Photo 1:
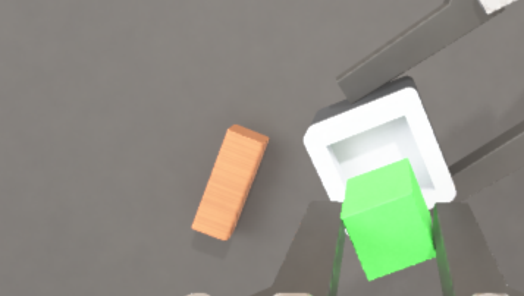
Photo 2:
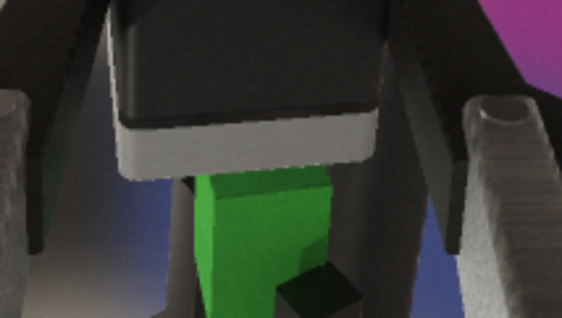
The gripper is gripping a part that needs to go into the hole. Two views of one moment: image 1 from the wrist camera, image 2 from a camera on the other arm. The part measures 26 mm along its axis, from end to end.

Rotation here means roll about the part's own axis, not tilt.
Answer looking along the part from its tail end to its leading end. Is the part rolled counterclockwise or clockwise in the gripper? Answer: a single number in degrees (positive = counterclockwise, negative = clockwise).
22.1
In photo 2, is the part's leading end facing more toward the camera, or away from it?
toward
